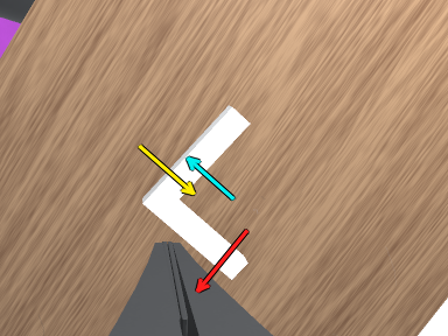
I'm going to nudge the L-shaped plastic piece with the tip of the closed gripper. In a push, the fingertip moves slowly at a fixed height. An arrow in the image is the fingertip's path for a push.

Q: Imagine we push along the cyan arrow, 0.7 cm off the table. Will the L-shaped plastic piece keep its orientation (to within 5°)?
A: No.
